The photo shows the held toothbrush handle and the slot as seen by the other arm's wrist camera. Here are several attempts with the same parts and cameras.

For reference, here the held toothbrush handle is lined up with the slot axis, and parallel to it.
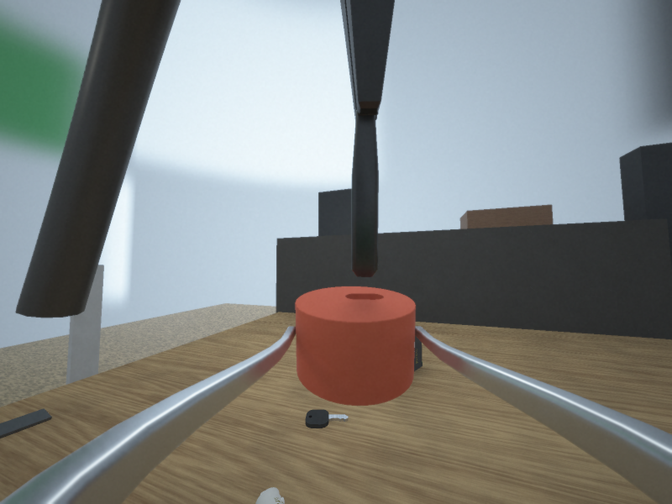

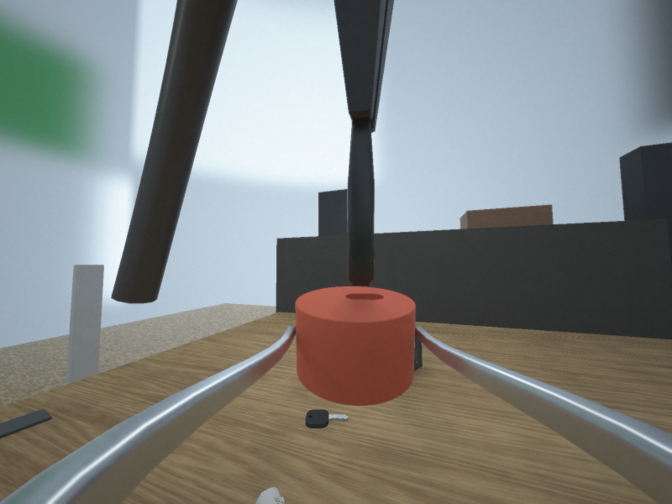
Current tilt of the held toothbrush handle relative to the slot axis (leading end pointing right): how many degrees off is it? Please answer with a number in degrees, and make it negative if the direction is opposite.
0
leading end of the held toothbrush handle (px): [360, 285]
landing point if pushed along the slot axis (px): [360, 296]
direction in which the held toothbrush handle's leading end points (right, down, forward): [0.01, 1.00, 0.08]

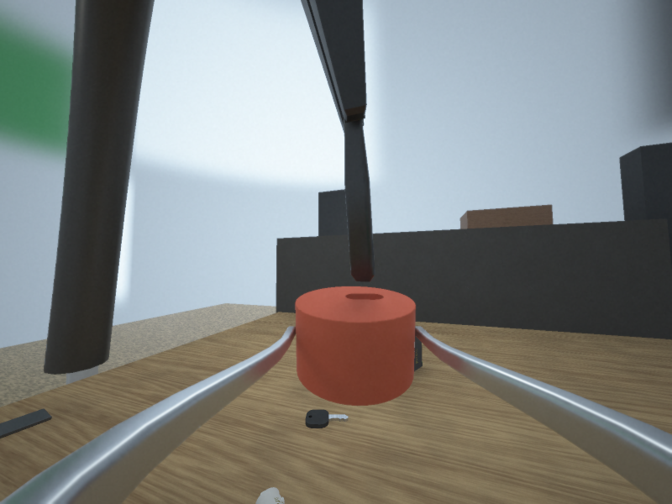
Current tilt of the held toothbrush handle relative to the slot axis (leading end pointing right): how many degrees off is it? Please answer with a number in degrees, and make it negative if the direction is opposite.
4
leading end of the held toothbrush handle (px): [363, 280]
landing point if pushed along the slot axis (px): [362, 294]
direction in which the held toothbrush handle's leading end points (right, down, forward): [0.08, 0.99, 0.12]

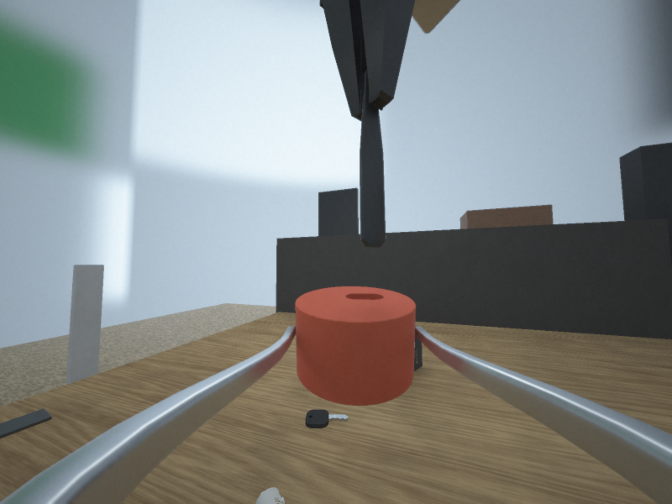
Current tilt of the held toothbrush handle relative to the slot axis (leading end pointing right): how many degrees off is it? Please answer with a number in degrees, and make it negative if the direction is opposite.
1
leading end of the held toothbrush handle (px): [373, 246]
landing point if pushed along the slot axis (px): [372, 295]
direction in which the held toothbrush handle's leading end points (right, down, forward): [0.00, 0.99, -0.14]

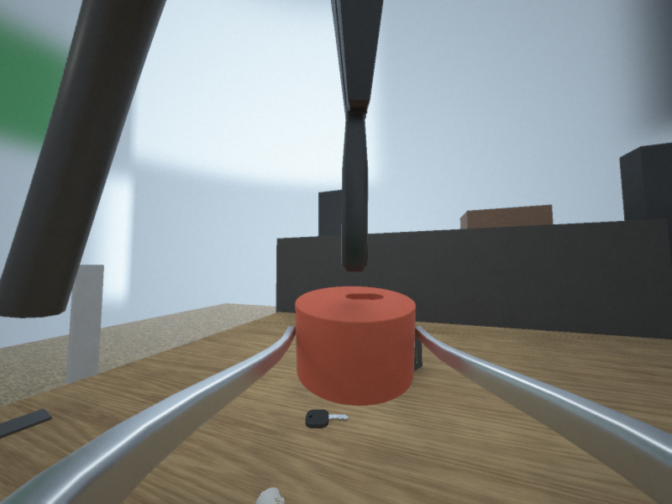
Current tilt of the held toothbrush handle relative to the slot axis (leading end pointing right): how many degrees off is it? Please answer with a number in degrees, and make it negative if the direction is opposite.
0
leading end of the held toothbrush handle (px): [354, 271]
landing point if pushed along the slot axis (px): [354, 296]
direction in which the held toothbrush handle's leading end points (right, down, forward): [0.00, 1.00, 0.03]

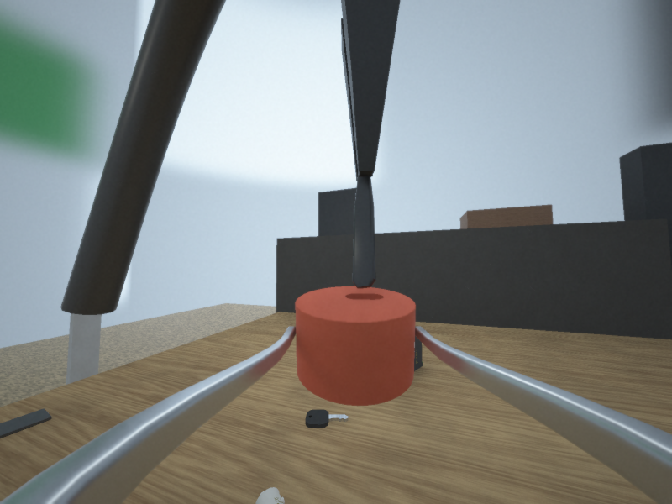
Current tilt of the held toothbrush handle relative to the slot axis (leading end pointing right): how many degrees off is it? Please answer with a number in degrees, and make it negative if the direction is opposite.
0
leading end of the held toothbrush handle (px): [363, 287]
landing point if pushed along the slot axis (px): [363, 293]
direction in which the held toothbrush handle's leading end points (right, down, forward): [-0.05, 0.90, -0.44]

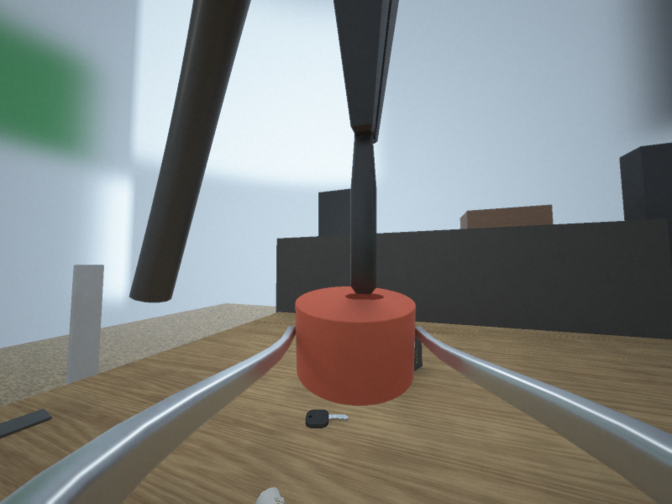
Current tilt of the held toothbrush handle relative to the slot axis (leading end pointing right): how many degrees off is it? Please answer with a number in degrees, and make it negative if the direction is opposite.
0
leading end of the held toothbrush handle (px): [363, 293]
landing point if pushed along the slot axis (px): [363, 297]
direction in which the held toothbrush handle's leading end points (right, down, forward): [0.00, 1.00, 0.02]

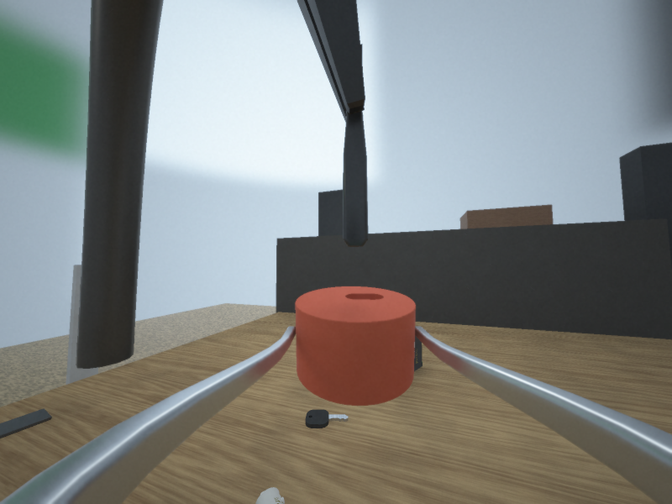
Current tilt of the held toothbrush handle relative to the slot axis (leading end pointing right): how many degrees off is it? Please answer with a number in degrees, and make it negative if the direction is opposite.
1
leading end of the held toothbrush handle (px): [355, 246]
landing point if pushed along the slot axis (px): [355, 294]
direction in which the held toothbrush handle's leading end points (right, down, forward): [-0.01, 0.98, -0.18]
